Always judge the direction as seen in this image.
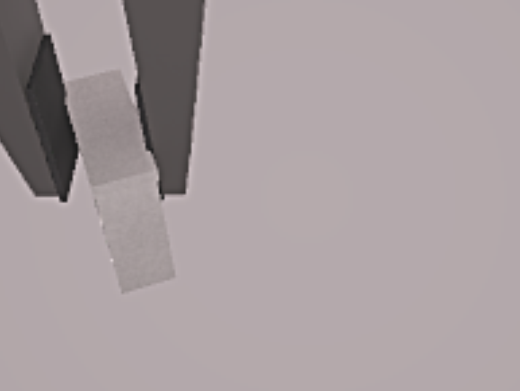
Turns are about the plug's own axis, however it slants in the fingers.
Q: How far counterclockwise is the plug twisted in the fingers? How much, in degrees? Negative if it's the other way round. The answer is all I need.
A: 20.5
